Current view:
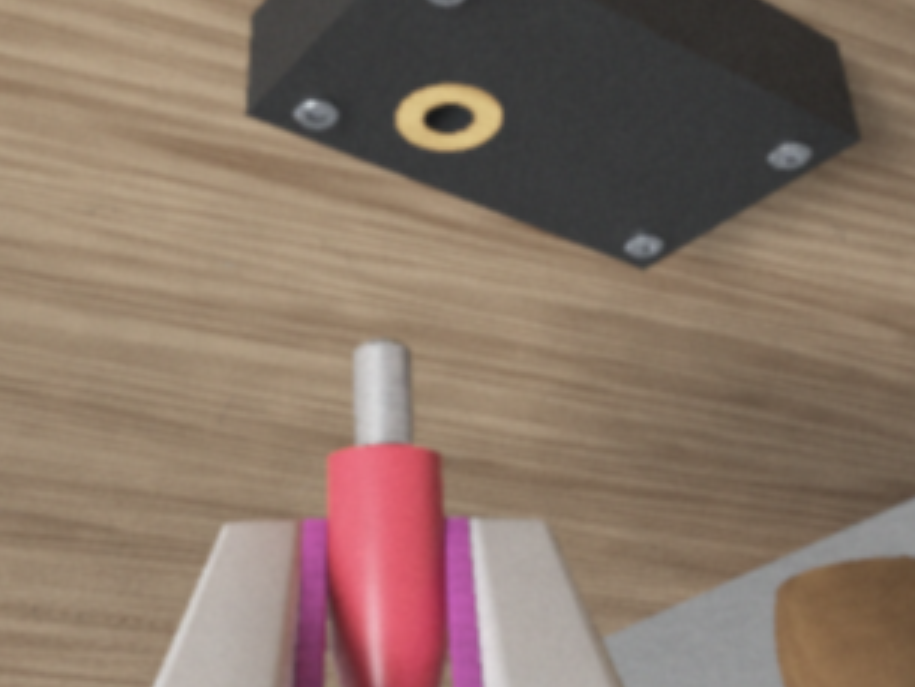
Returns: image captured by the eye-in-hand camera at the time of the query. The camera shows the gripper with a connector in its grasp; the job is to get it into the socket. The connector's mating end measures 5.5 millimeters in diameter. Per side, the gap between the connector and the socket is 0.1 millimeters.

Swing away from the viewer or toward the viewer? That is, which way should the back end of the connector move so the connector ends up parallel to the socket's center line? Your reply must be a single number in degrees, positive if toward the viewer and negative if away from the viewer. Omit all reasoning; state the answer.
10
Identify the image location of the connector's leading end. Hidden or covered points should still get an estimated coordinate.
(382, 344)
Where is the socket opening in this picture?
(448, 118)
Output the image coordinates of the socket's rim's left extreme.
(421, 119)
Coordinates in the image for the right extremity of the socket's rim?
(476, 117)
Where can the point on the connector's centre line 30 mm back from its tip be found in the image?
(390, 674)
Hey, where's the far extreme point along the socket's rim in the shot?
(448, 134)
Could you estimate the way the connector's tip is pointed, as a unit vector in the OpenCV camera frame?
[-0.03, -0.93, 0.35]
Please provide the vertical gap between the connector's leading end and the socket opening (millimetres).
26.4 mm
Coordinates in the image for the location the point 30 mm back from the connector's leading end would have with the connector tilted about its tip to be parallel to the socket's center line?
(384, 665)
